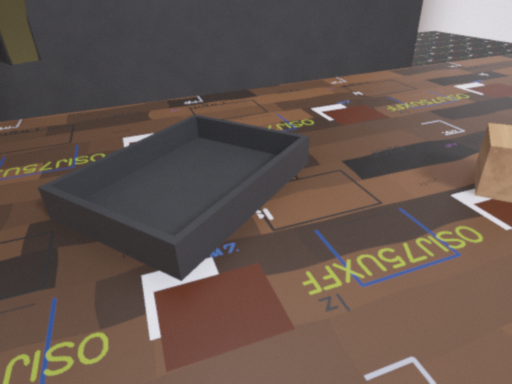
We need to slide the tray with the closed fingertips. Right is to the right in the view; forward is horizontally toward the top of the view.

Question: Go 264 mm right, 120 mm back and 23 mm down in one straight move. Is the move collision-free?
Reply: Yes
